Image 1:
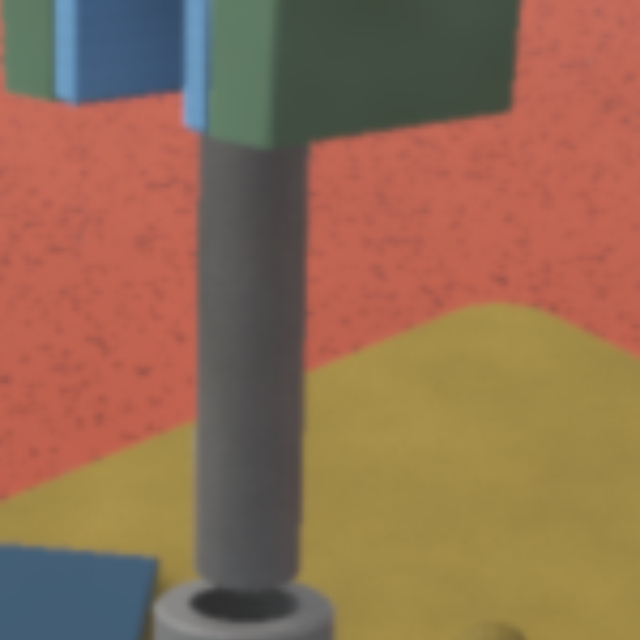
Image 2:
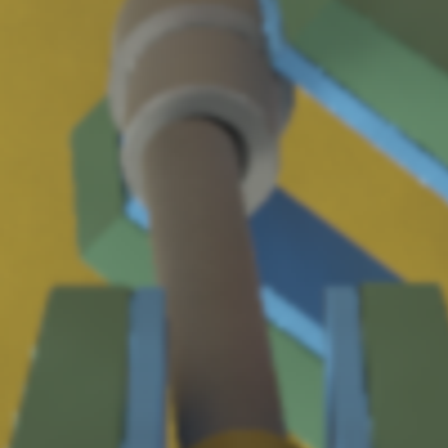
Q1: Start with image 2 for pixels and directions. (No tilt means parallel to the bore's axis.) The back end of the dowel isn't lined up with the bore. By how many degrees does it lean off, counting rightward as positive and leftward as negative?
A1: +5°

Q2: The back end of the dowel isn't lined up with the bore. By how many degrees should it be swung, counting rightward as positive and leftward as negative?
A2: -5°

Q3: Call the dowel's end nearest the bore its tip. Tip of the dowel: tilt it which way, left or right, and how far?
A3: 5° to the right

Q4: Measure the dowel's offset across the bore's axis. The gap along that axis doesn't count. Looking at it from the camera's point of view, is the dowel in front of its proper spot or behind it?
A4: front

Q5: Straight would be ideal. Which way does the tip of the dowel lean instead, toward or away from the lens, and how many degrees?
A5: Toward the lens, 5°

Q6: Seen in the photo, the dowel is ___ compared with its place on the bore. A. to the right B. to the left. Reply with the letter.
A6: B

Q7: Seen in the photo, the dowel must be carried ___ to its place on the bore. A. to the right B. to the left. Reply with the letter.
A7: A
